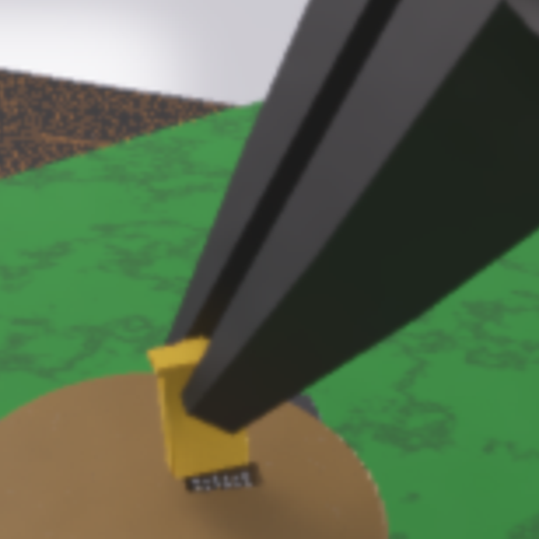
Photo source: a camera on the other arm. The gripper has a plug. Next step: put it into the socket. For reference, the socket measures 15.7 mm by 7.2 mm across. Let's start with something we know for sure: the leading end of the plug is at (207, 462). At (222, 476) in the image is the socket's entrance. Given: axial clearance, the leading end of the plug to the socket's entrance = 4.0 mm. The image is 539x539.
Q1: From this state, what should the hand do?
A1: Tilt the plug's tail end 7° to the right and 6° nearer to the camera, pivoting on its tip. Roll it 3° clockwise, as seen from its tail end. Shift the plug 3.1 mm to the right and 0.7 mm further from the camera. Then guide it straight in.
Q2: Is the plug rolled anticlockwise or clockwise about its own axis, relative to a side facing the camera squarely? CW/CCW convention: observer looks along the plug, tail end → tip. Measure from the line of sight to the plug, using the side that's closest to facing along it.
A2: anticlockwise
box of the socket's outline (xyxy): [180, 460, 265, 493]
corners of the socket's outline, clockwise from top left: (180, 468), (256, 460), (265, 484), (187, 493)
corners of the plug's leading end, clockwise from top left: (166, 461), (239, 446), (249, 464), (174, 480)
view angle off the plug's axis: 55°
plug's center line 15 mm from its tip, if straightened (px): (212, 401)
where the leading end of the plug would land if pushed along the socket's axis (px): (206, 477)
